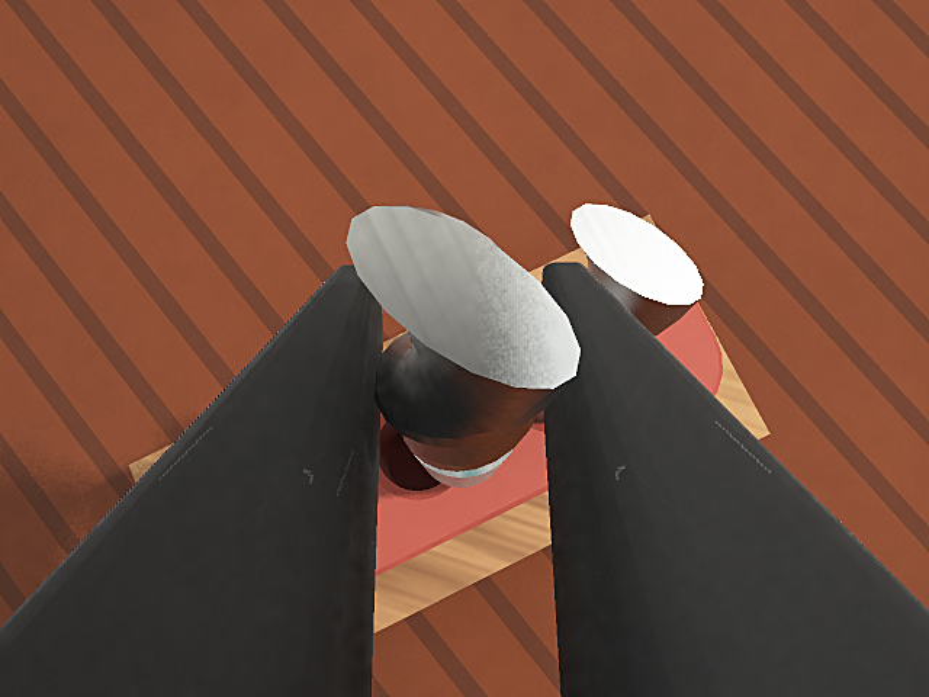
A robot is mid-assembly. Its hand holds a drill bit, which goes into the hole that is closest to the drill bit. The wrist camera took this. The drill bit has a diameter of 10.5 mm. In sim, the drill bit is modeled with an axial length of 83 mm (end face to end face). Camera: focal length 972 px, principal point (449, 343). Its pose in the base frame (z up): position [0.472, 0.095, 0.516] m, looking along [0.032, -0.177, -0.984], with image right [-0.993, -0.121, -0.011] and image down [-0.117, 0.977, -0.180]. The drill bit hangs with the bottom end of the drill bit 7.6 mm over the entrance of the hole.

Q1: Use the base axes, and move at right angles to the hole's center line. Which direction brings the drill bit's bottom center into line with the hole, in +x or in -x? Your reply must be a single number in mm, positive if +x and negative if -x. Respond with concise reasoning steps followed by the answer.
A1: Move right ≈ -5.7 mm, along [-0.99, -0.12, 0.00]
Move down in the image ≈ -0.1 mm, along [-0.12, 0.99, 0.00]
x: -5.7 × -0.99 + -0.1 × -0.12 = 5.7 mm
Final answer: +5.7
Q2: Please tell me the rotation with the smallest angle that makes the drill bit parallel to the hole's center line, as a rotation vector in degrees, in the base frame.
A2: [1, 0, 0]
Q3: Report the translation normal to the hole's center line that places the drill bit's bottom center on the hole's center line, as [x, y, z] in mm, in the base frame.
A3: [5.7, 0.6, 0.0]
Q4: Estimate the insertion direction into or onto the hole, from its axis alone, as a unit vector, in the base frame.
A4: [0.00, 0.00, -1.00]
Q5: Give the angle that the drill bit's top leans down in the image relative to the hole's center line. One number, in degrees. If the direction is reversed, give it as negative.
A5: +1
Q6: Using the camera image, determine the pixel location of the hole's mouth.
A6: (417, 448)
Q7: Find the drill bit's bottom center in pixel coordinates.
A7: (461, 444)
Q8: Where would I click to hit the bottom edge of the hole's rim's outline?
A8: (416, 490)
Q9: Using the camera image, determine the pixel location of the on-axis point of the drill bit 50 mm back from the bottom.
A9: (461, 396)
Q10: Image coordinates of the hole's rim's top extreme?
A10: (417, 406)
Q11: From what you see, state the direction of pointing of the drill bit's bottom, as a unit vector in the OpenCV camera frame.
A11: [0.01, 0.17, 0.99]
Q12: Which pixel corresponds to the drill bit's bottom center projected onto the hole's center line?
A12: (414, 443)
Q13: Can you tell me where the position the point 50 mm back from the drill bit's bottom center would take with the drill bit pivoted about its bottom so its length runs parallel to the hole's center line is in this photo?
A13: (462, 390)
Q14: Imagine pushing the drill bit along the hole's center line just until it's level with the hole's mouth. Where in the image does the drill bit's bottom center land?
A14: (461, 449)
